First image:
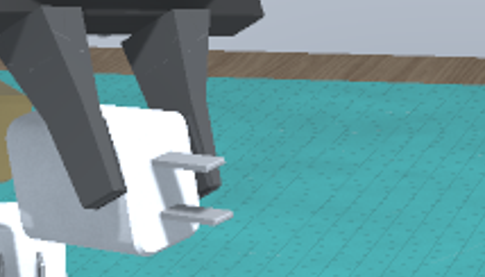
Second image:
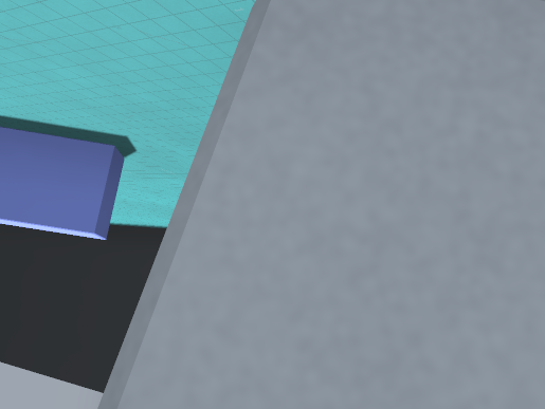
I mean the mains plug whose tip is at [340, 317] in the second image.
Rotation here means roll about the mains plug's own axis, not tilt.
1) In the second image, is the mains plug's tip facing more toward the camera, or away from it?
Away
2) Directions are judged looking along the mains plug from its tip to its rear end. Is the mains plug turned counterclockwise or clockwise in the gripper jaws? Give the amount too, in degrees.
16° counterclockwise
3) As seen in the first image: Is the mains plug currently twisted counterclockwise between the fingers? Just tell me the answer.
Yes
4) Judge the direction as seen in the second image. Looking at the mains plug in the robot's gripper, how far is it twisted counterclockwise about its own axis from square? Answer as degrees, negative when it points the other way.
-16
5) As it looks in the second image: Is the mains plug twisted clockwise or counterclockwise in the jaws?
Clockwise
